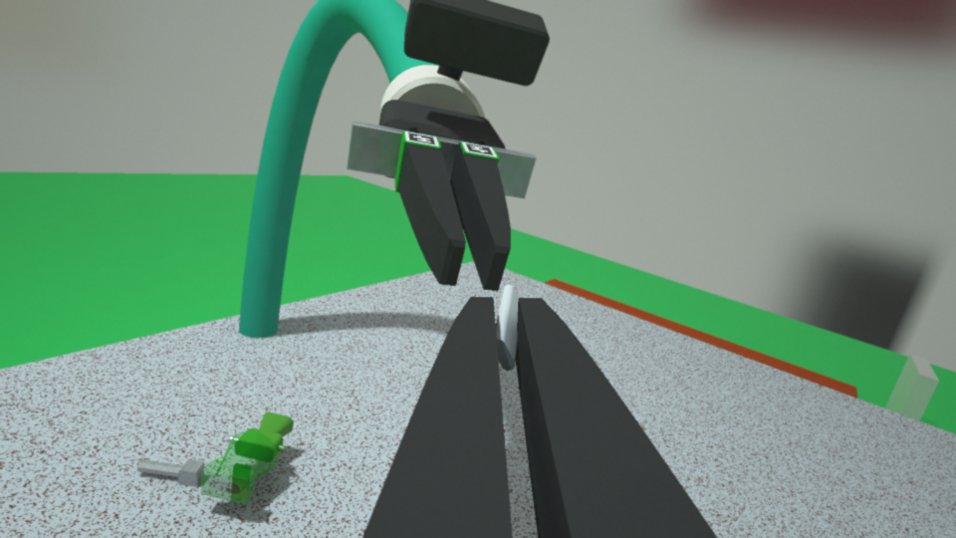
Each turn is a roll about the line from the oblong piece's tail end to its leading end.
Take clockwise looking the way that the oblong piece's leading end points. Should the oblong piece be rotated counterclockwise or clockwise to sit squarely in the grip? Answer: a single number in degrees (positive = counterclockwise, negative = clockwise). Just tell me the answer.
-28
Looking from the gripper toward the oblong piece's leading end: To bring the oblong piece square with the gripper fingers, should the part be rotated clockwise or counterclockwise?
clockwise
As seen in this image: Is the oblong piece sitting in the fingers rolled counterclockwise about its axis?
yes
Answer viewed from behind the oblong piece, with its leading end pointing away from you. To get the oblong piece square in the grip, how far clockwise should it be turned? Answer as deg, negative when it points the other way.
28
